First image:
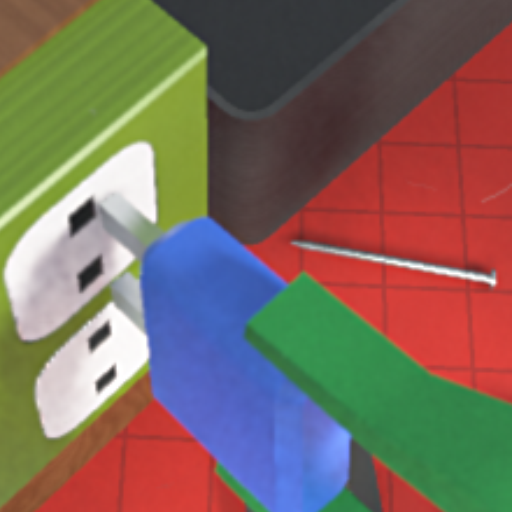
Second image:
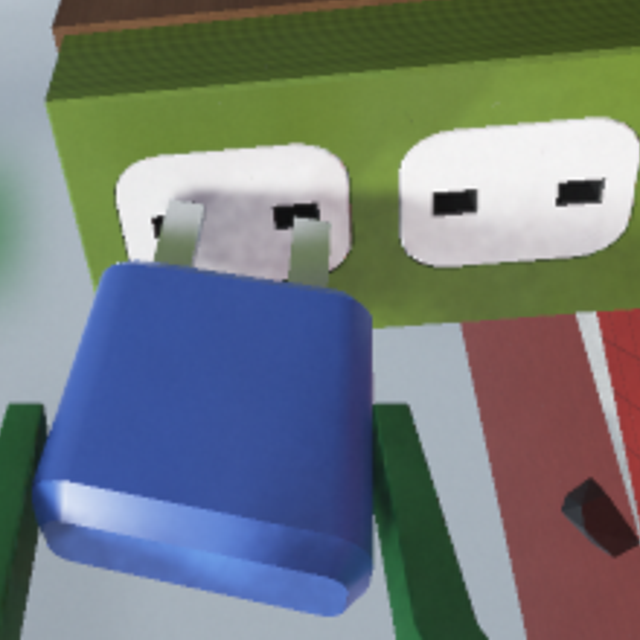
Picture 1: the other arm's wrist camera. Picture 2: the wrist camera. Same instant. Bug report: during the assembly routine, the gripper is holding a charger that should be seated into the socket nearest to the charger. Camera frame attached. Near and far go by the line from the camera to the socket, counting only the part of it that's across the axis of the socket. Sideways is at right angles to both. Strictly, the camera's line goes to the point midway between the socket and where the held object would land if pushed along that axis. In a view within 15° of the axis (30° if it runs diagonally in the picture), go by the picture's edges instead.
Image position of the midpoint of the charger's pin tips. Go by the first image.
(113, 248)
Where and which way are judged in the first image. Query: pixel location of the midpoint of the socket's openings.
(86, 246)
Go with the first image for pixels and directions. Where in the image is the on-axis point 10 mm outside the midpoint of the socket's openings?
(126, 284)
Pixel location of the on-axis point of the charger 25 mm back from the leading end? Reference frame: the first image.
(210, 337)
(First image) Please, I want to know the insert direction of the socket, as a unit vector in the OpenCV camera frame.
[-0.69, -0.58, 0.44]
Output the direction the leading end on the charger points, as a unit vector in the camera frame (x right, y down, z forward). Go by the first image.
[-0.64, -0.49, 0.59]
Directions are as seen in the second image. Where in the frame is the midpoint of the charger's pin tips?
(249, 216)
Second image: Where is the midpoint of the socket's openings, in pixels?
(235, 221)
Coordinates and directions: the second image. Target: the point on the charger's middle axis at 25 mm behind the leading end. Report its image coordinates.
(226, 353)
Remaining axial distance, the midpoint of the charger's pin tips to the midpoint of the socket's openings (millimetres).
3 mm
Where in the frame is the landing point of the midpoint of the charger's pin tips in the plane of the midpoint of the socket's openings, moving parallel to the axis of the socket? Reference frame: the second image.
(248, 204)
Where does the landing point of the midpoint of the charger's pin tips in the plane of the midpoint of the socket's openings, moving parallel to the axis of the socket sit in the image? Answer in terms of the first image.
(103, 239)
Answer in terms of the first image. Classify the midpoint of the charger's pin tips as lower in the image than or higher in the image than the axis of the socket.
Higher
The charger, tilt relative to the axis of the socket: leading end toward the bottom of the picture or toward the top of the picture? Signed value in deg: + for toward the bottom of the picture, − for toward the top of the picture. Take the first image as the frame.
0.6
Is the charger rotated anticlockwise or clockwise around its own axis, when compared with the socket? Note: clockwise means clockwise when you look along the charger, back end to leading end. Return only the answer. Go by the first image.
Clockwise
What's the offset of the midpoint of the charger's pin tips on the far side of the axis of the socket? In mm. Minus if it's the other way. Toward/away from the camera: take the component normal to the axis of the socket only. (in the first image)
4
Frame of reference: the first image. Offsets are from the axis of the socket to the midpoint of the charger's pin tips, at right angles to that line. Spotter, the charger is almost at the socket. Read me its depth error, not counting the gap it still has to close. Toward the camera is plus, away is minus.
-4 mm
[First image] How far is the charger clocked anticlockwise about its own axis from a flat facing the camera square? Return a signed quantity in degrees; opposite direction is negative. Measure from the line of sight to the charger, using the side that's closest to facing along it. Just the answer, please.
-23.5
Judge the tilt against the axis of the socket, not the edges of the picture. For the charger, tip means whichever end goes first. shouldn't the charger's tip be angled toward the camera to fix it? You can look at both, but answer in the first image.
yes
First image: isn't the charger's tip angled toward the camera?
no
